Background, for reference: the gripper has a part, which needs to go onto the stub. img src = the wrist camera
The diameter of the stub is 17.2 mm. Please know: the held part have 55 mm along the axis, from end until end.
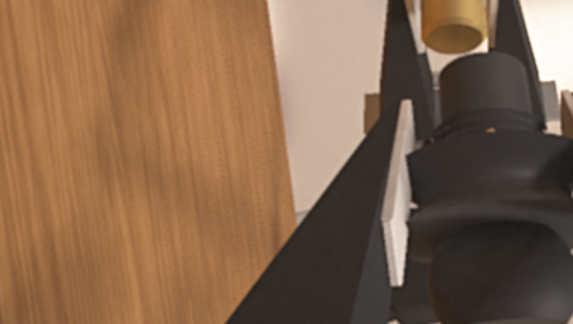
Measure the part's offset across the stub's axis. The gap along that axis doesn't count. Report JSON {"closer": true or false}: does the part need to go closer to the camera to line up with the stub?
{"closer": true}
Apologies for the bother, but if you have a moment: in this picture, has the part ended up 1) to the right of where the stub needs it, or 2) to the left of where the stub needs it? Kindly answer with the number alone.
1
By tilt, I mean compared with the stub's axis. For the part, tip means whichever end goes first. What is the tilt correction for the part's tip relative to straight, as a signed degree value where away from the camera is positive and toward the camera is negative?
-2.5°
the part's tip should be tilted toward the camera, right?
yes
